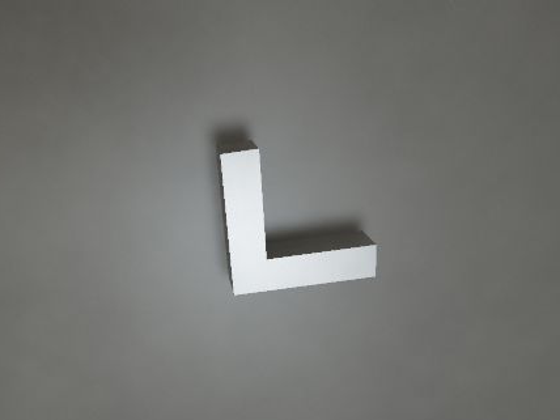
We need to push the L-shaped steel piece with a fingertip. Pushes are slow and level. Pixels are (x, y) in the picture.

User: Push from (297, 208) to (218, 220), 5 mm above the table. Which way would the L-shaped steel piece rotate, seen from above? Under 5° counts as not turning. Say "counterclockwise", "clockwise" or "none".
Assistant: counterclockwise
